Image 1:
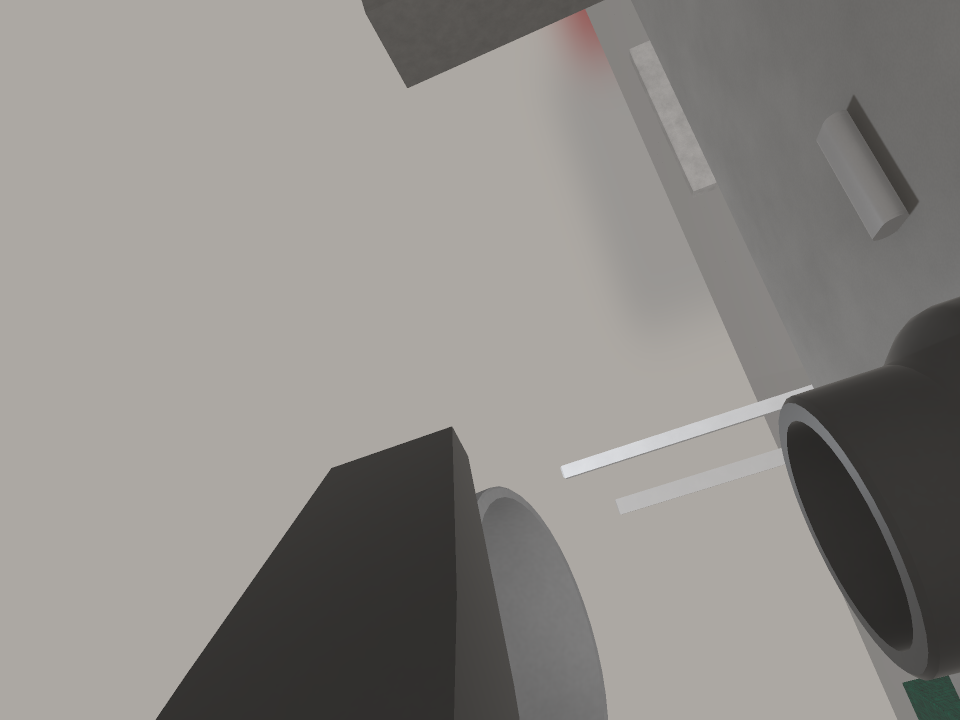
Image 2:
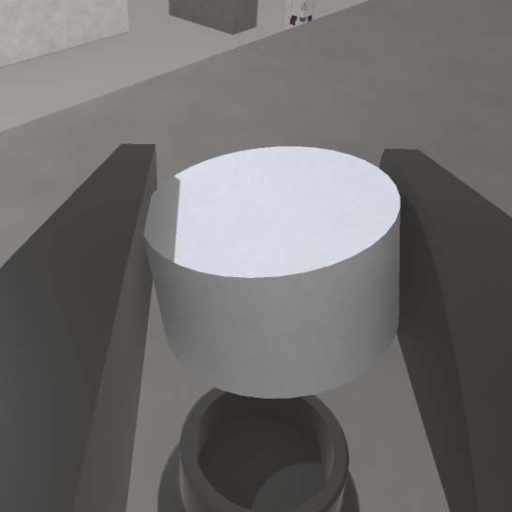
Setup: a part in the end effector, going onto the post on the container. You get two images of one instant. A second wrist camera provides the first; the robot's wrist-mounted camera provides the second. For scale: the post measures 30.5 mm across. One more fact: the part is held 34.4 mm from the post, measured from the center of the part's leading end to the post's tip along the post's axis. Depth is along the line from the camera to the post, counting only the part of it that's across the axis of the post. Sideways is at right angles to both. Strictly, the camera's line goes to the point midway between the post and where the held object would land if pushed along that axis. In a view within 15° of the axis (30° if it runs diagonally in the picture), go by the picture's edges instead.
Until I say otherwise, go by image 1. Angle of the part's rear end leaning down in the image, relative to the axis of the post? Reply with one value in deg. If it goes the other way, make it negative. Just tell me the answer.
1.1
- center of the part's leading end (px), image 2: x=278, y=308
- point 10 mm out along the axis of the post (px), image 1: x=749, y=555
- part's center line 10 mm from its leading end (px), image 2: x=272, y=252
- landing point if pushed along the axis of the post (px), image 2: x=263, y=449
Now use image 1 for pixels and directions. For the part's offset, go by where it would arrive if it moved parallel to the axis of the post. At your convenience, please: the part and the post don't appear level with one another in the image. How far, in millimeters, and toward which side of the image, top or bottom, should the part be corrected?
Toward the top, 1.2 mm
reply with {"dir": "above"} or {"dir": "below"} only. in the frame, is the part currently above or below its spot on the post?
{"dir": "below"}
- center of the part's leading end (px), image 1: x=546, y=625
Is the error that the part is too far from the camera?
No
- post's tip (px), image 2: x=264, y=442
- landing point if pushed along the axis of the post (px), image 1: x=847, y=540
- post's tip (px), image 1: x=841, y=529
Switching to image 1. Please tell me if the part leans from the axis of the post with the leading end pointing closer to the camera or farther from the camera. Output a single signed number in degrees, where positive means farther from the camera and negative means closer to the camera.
-10.2
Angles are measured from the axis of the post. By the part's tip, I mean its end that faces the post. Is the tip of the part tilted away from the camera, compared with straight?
No
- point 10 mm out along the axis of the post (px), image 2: x=267, y=406
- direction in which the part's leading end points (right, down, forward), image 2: [0.13, 0.89, 0.45]
